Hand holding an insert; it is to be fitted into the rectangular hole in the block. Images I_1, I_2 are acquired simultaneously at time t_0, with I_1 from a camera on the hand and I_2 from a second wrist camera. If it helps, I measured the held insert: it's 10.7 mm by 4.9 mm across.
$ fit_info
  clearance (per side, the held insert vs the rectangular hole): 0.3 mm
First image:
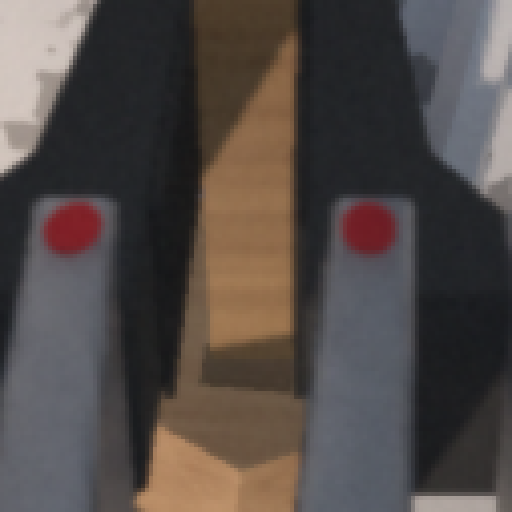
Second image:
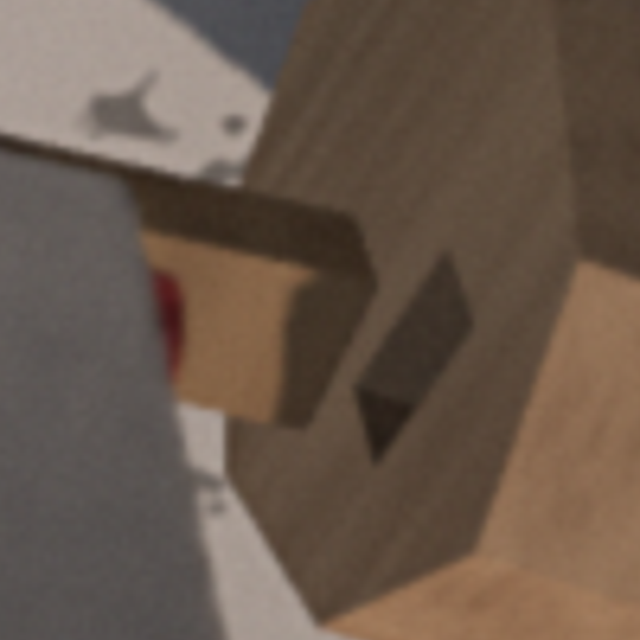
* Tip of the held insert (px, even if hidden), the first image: [256, 341]
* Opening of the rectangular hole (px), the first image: [247, 367]
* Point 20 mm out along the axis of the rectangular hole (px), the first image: [261, 249]
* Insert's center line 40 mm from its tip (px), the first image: [249, 84]
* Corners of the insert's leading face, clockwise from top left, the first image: [217, 326], [297, 326], [296, 357], [215, 357]
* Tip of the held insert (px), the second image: [335, 324]
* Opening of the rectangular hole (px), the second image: [411, 356]
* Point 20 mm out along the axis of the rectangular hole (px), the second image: [82, 248]
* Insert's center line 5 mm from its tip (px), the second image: [249, 304]
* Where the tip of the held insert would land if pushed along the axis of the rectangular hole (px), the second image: [419, 351]
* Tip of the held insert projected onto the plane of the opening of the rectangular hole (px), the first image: [253, 370]

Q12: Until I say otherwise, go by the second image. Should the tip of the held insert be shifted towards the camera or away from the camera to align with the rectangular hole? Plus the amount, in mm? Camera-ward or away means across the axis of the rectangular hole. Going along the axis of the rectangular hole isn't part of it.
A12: Away, 0.7 mm

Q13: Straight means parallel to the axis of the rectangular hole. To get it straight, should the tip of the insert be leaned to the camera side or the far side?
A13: Lean it 4° to the far side.

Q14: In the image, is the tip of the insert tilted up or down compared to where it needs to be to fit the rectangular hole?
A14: up

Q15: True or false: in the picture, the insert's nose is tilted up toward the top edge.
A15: True

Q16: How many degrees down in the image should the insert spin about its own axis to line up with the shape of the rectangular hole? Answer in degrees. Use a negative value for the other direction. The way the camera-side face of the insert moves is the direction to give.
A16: +1
